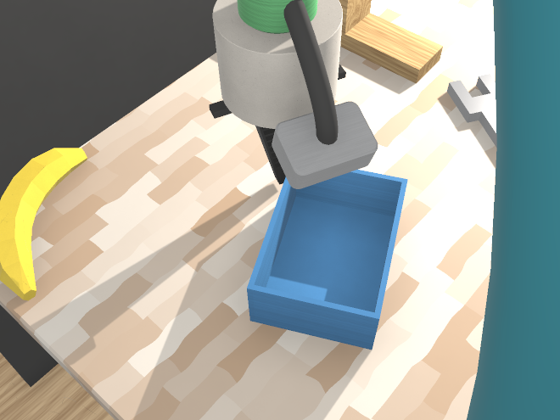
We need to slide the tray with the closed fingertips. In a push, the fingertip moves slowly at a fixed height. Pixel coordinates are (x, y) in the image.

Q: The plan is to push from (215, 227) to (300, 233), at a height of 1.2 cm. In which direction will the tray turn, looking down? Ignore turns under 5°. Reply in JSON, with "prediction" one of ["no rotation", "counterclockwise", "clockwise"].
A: {"prediction": "clockwise"}
